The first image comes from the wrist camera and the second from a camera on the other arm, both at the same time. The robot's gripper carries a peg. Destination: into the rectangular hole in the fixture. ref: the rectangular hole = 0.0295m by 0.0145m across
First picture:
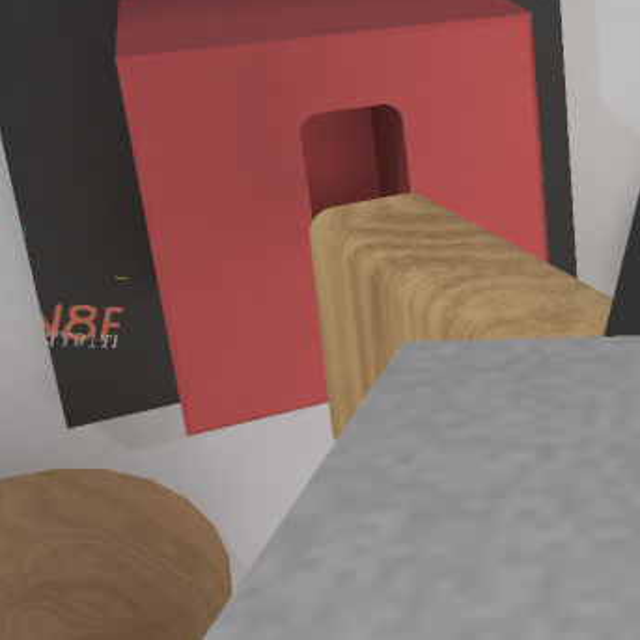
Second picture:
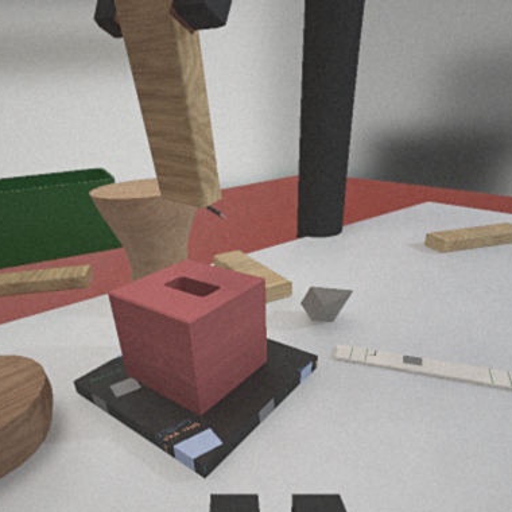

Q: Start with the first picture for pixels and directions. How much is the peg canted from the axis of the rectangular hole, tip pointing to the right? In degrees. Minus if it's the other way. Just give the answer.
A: -11
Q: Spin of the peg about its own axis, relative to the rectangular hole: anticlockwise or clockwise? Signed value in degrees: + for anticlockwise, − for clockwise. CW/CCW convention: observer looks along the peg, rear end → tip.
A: -2
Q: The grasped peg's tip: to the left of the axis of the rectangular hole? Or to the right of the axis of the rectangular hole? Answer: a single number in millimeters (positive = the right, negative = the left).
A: -4.3
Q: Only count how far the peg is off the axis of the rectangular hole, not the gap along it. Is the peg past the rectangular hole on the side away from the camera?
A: No
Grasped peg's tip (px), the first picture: [381, 320]
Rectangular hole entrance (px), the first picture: [362, 202]
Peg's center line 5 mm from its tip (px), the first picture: [398, 333]
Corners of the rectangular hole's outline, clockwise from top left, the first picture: [297, 115], [400, 101], [420, 282], [323, 301]
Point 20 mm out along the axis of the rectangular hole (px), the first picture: [387, 250]
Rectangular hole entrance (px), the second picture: [191, 286]
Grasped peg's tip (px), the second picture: [190, 197]
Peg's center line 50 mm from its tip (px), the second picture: [166, 70]
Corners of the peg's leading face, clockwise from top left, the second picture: [159, 197], [179, 187], [223, 196], [202, 208]
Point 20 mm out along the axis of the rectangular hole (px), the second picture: [187, 248]
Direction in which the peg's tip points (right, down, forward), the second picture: [0.12, 0.76, 0.64]
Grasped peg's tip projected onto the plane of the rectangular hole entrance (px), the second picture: [199, 283]
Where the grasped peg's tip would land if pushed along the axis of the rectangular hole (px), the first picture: [327, 200]
